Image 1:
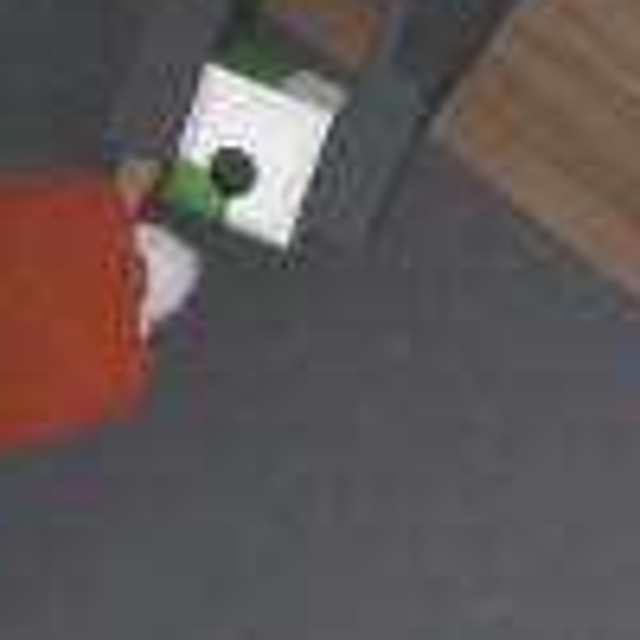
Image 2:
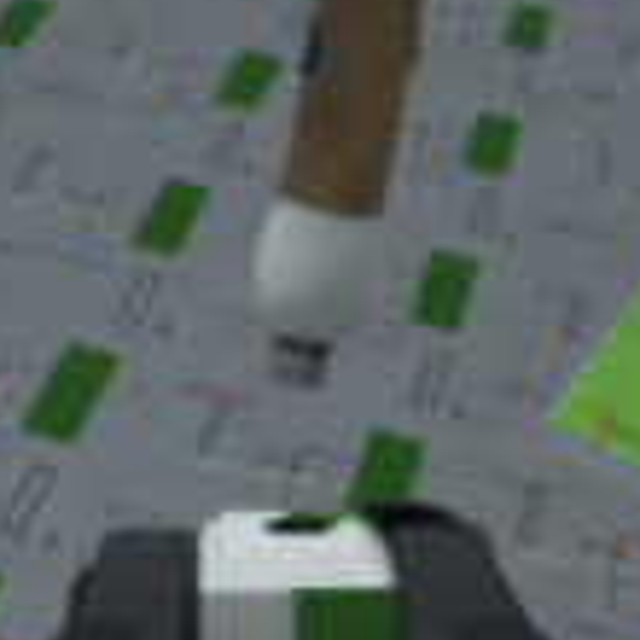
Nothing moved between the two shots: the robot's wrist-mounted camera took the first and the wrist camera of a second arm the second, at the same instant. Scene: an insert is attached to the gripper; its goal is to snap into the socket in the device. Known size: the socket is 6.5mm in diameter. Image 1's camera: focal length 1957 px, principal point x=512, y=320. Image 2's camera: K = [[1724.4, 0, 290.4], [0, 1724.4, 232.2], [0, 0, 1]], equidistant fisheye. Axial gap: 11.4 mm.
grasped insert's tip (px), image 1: x=179, y=265
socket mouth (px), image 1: x=232, y=172
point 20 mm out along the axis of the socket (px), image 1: x=182, y=212
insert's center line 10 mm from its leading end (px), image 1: x=139, y=273
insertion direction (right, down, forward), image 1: [0.14, -0.30, 0.94]
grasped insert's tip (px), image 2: x=294, y=377
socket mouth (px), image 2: x=299, y=525
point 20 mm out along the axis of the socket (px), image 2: x=296, y=301
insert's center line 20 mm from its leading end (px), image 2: x=338, y=167
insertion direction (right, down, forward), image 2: [0.02, 0.99, 0.11]
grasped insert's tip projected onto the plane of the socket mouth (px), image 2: x=296, y=497
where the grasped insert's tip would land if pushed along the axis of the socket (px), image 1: x=207, y=240

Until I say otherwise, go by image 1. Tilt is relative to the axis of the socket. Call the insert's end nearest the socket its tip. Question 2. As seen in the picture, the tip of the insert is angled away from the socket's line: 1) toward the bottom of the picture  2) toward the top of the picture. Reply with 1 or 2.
1

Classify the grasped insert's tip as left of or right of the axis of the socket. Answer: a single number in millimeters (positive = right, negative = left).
-3

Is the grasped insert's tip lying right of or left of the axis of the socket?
left

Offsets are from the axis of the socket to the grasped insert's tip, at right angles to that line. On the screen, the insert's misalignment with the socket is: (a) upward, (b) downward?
(b) downward

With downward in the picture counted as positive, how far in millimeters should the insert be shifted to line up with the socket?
-9 mm

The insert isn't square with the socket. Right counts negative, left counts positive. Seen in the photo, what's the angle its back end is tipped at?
8.5°

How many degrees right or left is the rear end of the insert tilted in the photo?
8.5° left.
